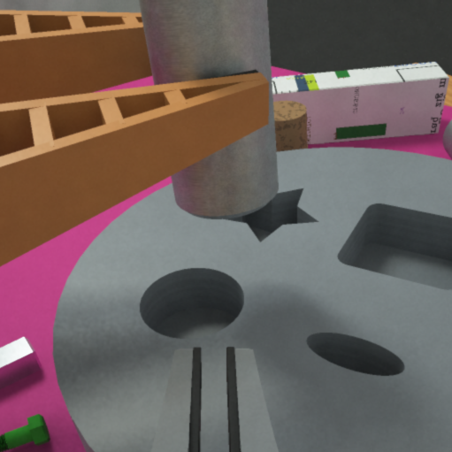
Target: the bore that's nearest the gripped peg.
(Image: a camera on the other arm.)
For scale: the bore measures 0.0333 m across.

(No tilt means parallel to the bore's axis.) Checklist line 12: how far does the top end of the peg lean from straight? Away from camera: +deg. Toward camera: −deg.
7°

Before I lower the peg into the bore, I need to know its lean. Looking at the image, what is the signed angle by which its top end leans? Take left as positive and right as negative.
2°

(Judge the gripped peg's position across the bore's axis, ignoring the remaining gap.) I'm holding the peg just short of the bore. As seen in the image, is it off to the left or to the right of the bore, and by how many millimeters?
To the right, 14.2 mm

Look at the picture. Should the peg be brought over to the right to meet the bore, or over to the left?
left

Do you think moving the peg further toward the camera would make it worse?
No

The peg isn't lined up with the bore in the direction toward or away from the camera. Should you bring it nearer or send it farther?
Nearer
